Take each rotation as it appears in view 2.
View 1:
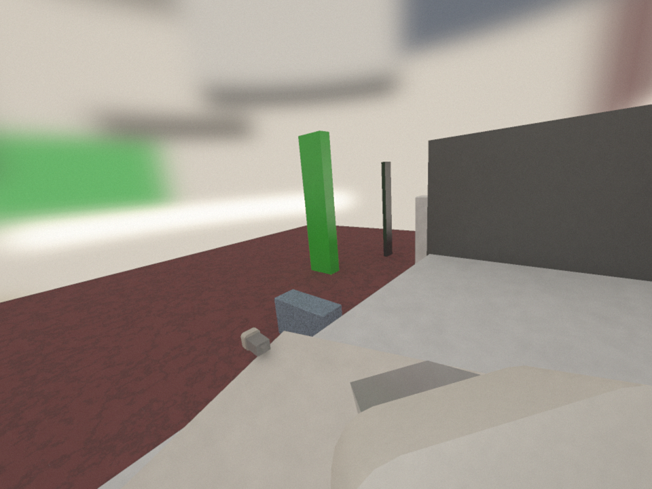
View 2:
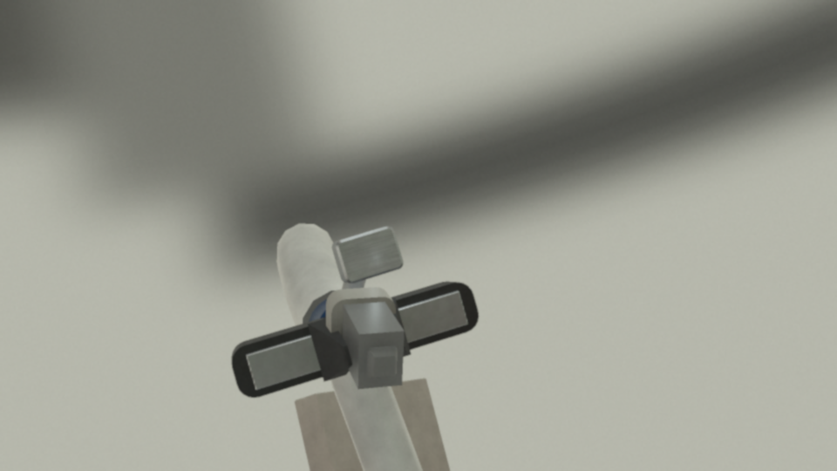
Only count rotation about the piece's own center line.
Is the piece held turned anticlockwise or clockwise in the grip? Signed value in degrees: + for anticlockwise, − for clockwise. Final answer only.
-14
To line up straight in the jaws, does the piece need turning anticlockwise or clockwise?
Anticlockwise
